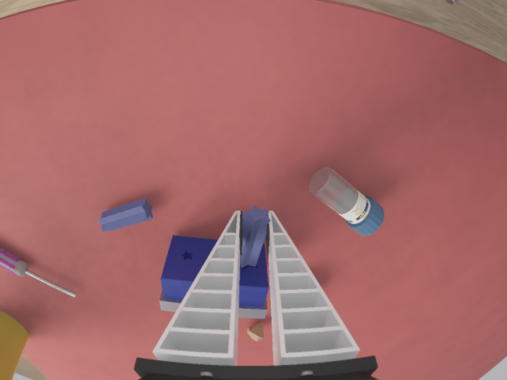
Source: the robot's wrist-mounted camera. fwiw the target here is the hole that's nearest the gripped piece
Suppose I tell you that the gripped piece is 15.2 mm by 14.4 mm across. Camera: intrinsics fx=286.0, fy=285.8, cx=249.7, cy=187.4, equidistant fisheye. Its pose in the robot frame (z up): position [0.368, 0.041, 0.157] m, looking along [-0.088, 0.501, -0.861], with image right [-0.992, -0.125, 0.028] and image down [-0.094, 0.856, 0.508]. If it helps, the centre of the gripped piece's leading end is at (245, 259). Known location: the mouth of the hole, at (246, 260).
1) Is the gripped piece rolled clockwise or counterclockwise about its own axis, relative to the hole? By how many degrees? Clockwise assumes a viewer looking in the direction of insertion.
Clockwise, 1.2 deg
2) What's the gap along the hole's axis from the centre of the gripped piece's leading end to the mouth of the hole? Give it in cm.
0.5 cm
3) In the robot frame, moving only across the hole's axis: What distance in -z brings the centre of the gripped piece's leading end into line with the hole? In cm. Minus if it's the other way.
+0.4
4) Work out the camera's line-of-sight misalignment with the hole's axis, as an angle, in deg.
45.3 deg
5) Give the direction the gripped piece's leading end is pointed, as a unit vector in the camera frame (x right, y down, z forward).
[-0.20, 0.82, 0.53]
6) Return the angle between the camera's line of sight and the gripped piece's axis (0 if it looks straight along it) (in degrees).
43.6 deg
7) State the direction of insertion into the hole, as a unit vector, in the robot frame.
[0.00, 1.00, 0.00]
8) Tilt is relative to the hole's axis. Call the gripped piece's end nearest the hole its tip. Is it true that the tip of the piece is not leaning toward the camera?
Yes
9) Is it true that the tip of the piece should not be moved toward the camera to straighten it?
No
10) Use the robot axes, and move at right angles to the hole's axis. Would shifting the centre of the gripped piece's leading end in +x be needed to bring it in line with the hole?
No
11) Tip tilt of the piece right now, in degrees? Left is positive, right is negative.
+4.7°
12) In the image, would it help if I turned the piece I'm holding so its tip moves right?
Yes
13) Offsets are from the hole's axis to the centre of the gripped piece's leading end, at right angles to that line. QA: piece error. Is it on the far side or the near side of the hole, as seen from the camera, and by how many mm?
Near side, 4 mm
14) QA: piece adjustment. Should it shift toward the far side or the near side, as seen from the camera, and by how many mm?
Far side, 4 mm
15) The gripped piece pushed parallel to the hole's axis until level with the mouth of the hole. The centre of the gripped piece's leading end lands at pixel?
(244, 265)
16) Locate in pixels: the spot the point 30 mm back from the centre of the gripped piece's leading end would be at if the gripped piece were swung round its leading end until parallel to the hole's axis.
(251, 223)
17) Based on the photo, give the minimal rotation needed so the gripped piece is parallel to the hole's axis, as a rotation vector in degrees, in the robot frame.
[3, 0, 4]
